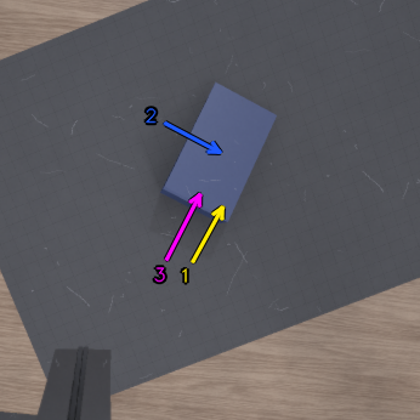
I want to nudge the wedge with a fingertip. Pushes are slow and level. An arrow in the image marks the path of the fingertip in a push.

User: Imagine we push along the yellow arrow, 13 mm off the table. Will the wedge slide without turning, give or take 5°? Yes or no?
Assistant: No

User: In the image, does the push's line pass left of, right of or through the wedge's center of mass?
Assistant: Right of it

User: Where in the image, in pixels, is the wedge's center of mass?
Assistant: [212, 166]

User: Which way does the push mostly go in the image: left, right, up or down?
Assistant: up

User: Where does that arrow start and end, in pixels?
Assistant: From [193, 261] to [222, 207]
